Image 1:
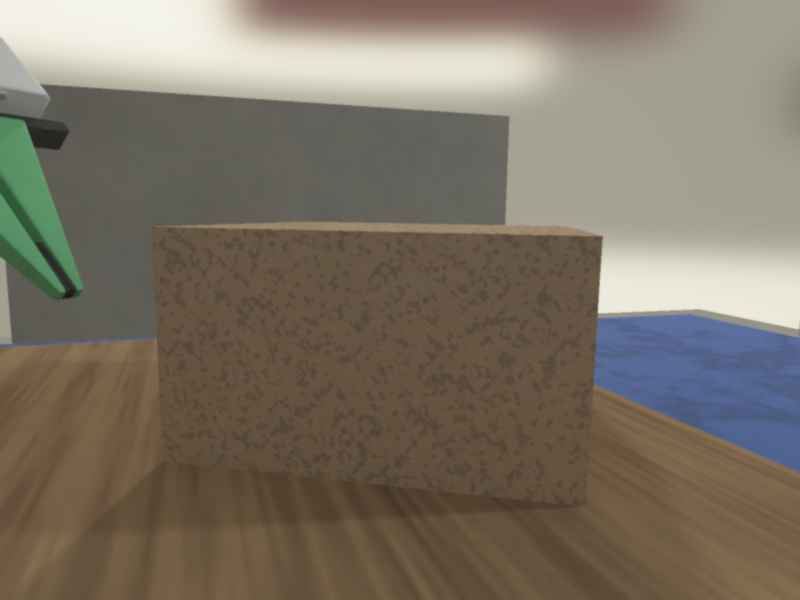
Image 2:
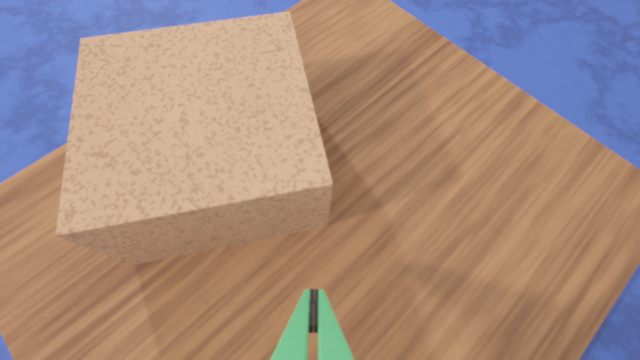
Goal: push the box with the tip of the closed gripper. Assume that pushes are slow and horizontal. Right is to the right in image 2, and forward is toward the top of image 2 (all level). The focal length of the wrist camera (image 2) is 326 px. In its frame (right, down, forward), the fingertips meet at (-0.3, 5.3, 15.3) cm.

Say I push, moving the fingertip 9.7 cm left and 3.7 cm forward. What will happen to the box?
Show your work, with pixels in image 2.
The push goes from (314, 292) to (126, 216).
In image 2, it goes mostly left.
The center of mass is at (212, 138). Projected to the push's height, it's at (206, 128).
The push's line passes below the center of mass.
Pushing left, below the center of mass, turns it clockwise.
Answer: It slides, and turns clockwise by about 10° (seen from above).
